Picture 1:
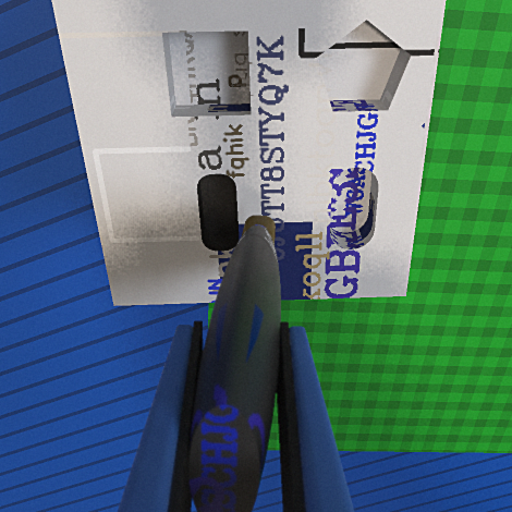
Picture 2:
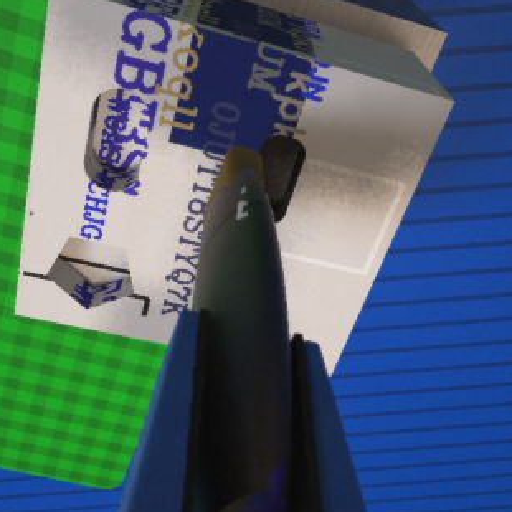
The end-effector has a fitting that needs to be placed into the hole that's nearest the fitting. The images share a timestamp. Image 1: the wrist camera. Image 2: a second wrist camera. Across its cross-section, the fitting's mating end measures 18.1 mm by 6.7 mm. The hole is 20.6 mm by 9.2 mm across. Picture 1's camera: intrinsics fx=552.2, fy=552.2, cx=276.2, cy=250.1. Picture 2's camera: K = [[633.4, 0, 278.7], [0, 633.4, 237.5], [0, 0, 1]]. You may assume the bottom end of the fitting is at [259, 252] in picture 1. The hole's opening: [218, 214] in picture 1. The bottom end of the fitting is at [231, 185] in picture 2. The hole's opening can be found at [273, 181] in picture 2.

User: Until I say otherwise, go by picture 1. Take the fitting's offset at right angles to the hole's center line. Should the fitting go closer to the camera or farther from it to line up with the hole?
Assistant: Closer
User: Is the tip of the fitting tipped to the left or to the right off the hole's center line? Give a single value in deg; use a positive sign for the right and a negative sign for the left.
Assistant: 5
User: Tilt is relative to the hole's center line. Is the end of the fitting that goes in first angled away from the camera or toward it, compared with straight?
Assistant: away
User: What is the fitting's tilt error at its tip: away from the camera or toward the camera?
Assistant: The tip is off by 8° away from the camera.
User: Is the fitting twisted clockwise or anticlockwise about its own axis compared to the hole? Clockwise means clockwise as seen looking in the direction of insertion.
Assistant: clockwise
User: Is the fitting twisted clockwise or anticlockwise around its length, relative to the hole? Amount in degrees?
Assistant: 4 degrees clockwise
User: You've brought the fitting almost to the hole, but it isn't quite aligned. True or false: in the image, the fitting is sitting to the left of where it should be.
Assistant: False
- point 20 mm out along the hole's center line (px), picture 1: [213, 258]
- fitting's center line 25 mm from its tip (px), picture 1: [250, 306]
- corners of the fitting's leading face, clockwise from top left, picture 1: [245, 215], [275, 216], [271, 287], [243, 286]
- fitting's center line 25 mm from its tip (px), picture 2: [233, 279]
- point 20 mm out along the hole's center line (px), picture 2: [277, 230]
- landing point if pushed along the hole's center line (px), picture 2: [233, 157]
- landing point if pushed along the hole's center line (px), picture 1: [258, 224]
